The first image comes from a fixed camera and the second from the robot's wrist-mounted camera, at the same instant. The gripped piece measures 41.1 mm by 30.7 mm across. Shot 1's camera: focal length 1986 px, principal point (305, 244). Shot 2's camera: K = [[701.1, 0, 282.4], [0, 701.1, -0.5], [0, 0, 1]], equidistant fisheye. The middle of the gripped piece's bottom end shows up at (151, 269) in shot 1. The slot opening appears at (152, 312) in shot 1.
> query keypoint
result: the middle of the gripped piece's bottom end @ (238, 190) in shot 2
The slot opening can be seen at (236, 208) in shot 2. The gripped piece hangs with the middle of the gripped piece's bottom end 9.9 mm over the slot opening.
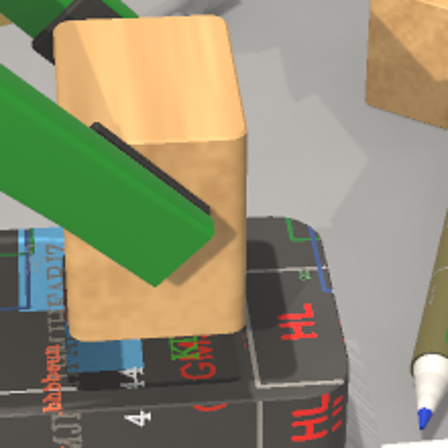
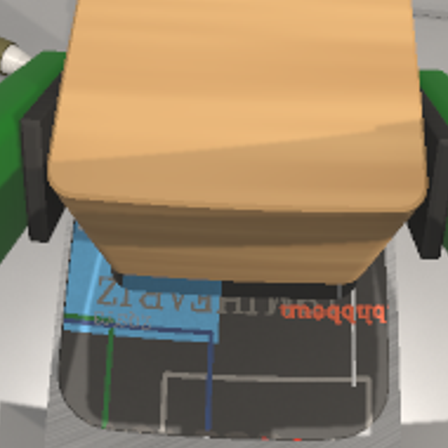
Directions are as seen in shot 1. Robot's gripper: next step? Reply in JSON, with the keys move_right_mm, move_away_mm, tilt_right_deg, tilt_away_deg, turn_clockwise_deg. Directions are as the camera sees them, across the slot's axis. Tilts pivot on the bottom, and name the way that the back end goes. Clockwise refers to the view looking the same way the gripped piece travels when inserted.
{"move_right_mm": 0.0, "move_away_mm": 0.1, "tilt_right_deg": 0, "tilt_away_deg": 0, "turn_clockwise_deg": 0}
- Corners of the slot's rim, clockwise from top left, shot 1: (61, 248), (229, 239), (251, 381), (67, 392)
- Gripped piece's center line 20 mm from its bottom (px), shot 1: (149, 177)
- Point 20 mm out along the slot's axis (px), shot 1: (150, 223)
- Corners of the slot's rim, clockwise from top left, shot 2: (126, 118), (353, 129), (358, 299), (108, 288)
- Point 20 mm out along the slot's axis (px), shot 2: (238, 170)
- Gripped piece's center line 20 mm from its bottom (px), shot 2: (239, 145)
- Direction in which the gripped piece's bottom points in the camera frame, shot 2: [-0.07, 0.56, 0.83]
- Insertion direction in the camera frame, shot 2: [-0.07, 0.56, 0.83]
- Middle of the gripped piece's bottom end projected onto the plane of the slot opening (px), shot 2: (237, 208)
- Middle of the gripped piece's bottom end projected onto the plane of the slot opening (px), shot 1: (152, 312)
